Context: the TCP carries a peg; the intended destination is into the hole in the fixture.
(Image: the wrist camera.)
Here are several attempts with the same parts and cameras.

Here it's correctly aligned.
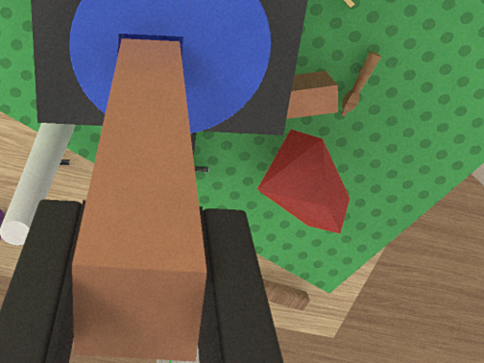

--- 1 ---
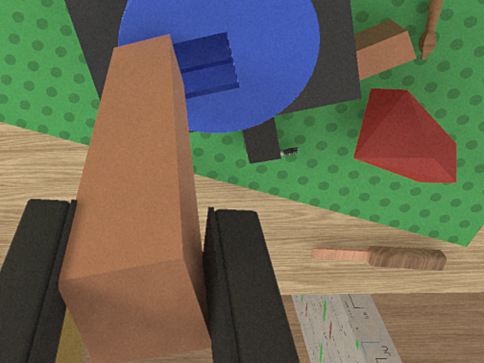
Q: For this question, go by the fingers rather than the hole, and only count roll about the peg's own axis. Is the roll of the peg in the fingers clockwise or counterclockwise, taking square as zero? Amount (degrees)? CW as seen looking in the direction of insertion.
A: 18 degrees counterclockwise
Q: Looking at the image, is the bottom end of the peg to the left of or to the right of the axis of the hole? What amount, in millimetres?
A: 25 mm left
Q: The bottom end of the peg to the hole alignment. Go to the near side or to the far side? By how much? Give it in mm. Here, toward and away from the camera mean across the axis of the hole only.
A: 3 mm to the far side
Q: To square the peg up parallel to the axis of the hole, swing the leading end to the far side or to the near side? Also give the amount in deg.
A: 0 degrees
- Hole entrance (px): (202, 67)
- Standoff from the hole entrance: 4 mm

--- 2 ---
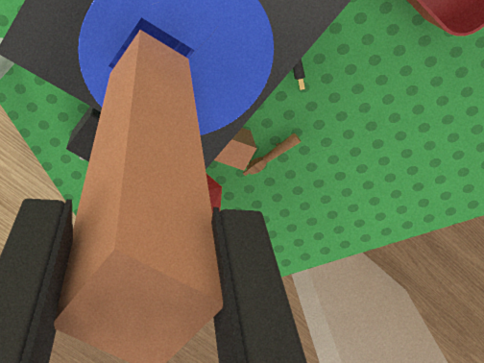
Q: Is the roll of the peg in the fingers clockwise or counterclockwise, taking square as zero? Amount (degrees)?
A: 30 degrees clockwise
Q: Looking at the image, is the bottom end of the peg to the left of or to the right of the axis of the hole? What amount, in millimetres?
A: 1 mm left
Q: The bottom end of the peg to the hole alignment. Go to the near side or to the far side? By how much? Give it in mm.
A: 1 mm to the near side
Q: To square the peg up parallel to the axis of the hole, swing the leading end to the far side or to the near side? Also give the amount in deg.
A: 0 degrees
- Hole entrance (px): (151, 58)
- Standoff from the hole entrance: 6 mm

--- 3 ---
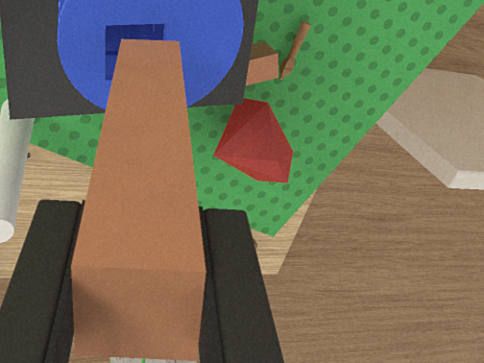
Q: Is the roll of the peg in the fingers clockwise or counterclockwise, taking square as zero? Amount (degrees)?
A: 1 degree counterclockwise
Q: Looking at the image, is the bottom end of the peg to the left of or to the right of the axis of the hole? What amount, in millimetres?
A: 4 mm right
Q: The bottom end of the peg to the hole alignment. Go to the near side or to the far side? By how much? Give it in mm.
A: 2 mm to the near side
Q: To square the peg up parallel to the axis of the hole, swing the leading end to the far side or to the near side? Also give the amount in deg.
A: 6 degrees to the near side
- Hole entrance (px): (135, 52)
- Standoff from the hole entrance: 14 mm

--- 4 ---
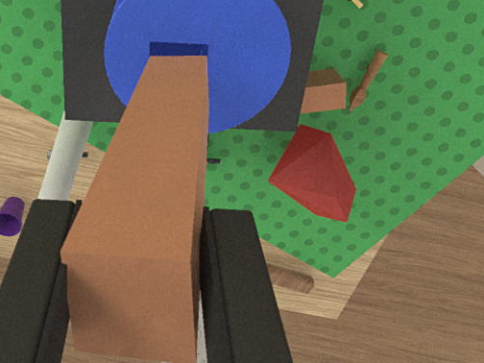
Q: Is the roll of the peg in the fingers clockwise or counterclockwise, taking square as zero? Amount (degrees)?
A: 7 degrees counterclockwise
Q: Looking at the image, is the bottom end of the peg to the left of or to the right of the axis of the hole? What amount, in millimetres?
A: 0 mm
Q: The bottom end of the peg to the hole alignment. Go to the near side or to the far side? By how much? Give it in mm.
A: 2 mm to the far side
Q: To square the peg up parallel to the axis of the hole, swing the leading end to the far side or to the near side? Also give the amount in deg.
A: 7 degrees to the near side
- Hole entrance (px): (177, 69)
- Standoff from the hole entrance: 17 mm
